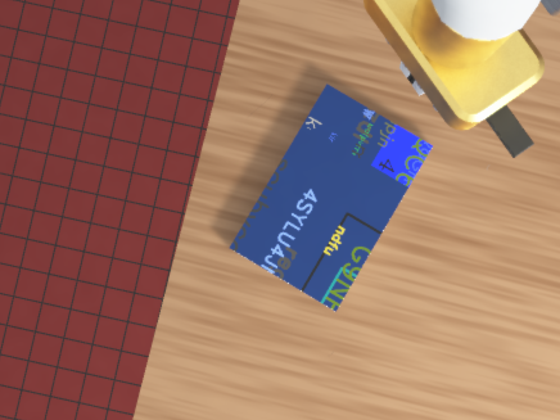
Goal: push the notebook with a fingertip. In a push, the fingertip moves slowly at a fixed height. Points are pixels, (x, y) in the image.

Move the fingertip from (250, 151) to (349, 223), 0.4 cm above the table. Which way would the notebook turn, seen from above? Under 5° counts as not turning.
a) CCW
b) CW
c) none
a

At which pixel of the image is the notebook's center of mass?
(331, 197)
